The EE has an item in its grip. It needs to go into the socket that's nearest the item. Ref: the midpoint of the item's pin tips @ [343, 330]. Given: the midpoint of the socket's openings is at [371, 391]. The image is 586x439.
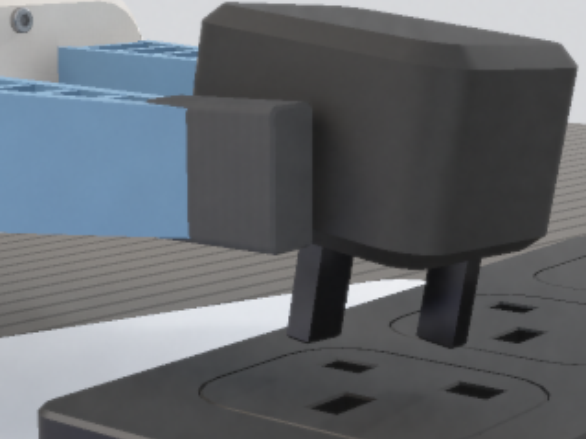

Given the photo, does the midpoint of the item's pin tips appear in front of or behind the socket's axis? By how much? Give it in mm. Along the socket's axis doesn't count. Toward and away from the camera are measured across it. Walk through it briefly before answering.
Tip at [343, 330], socket at [371, 391]
Gap along the axis ≈ 7.5 mm
Pushed straight in, it lands at [343, 378]
Its miss has a component of 12.0 px away from the viewer
Scale that way ≈ 1.89 px/mm
Offset = 12.0 / 1.89 = 6.3 mm
Final answer: 6.3 mm behind
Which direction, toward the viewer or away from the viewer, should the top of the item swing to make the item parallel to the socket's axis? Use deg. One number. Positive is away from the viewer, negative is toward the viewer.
+2
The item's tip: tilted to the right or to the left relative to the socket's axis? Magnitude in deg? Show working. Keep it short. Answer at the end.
Tip at [343, 330]
30 mm back along its center line: [374, 132]
If it were straight, that would be at [344, 129]
The difference has a component of 30.3 px to the right
At about 7.0 px/mm, that's 30.3 / 7.0 = 4.3 mm
Its top leans asin(4.3 / 30) = 8° that way, so its tip points to the left
Final answer: 8° left
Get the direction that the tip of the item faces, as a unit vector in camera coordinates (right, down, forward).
[-0.11, 0.96, 0.25]
